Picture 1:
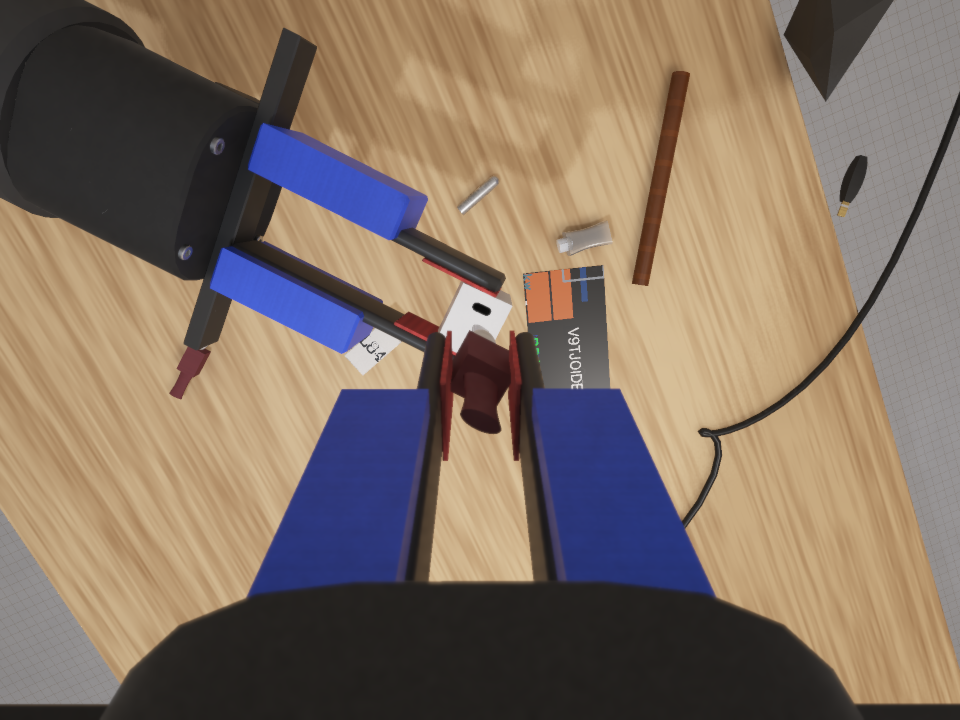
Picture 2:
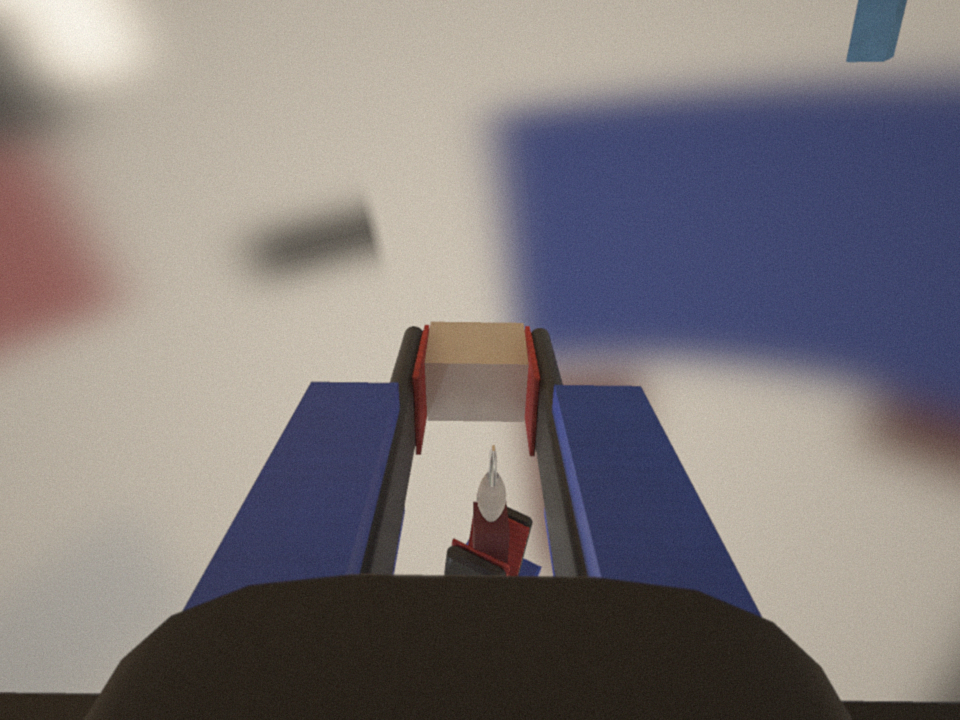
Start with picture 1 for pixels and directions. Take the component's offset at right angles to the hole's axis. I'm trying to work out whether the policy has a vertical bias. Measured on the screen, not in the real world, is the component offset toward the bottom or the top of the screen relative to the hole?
Bottom
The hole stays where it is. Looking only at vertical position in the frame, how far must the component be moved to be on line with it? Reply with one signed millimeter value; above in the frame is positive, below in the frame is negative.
+1 mm
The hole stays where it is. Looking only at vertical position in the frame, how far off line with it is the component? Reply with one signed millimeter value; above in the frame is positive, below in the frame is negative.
-1 mm
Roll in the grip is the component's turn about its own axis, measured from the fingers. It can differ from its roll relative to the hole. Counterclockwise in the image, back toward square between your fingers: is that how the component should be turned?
Yes
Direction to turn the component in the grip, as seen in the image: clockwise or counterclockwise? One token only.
counterclockwise
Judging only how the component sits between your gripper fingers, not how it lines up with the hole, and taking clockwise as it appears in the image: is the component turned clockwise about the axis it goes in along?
Yes
